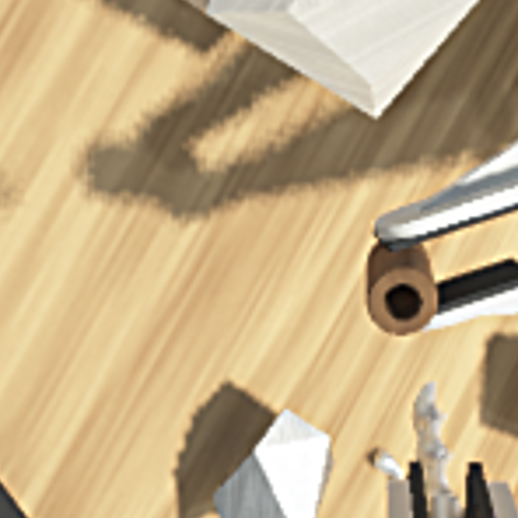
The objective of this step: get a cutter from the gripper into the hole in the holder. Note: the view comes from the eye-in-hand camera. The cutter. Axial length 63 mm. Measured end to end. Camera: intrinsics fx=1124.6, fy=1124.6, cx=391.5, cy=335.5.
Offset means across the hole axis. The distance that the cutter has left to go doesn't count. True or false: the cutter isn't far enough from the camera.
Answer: False

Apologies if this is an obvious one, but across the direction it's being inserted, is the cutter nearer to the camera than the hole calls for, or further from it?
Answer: further

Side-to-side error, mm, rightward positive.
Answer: 2.0 mm
